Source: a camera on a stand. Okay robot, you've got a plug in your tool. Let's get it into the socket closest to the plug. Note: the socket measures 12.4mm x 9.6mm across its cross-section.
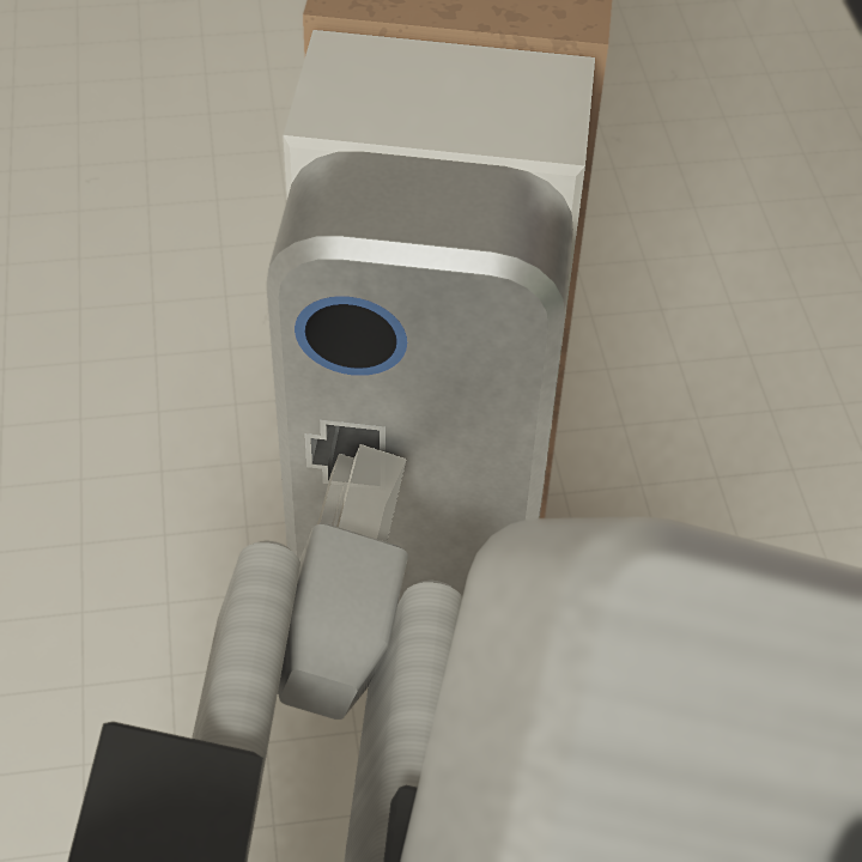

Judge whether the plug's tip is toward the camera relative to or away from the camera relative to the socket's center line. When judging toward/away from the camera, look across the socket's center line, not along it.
away
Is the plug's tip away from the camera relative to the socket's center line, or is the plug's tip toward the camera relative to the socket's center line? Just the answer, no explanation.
away
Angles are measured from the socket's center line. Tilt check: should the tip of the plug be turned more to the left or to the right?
left
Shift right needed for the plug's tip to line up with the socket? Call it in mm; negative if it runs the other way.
-3.2
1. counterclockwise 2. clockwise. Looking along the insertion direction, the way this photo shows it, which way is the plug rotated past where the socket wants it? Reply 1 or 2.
2
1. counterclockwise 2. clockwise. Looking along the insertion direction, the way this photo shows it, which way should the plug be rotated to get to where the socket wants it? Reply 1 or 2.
1
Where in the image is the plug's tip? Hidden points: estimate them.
(373, 474)
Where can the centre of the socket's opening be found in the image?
(353, 455)
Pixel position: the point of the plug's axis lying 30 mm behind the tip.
(327, 657)
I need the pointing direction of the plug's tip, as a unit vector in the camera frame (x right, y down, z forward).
[0.16, -0.75, 0.64]
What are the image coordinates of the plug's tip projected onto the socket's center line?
(351, 463)
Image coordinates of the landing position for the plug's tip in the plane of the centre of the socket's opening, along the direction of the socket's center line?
(374, 466)
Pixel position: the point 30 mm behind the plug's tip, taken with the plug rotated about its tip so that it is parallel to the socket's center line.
(338, 659)
